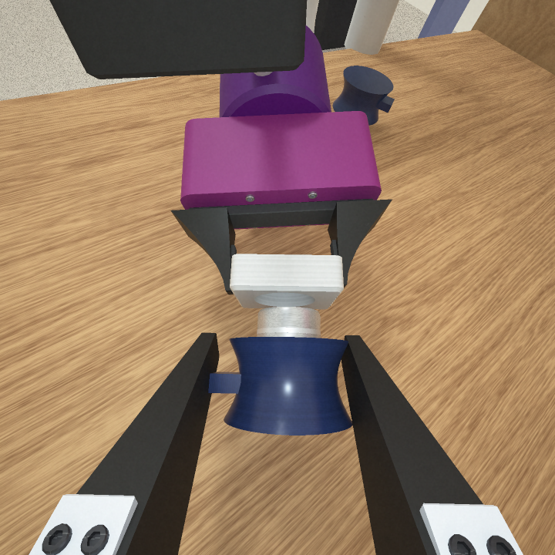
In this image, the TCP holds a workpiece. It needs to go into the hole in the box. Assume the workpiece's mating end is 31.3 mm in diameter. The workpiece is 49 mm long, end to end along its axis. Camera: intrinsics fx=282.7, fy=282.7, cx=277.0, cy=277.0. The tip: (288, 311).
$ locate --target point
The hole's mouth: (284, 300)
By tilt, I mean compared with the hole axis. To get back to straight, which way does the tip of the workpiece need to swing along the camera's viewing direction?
Away from the camera
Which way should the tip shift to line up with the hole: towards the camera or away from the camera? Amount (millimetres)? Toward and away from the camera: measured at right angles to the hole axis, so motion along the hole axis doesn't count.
Unclear from this view: somewhere between 4.0 mm towards and 5.0 mm away. A closer look or another angle would help.
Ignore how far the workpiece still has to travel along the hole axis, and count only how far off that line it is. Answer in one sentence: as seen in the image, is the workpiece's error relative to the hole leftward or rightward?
Its error is rightward.
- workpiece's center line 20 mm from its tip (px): (288, 352)
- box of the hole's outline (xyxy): [254, 292, 315, 306]
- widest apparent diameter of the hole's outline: 61 px
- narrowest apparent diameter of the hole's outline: 14 px
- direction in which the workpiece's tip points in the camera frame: [0.02, -0.96, 0.28]
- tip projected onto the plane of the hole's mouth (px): (288, 299)
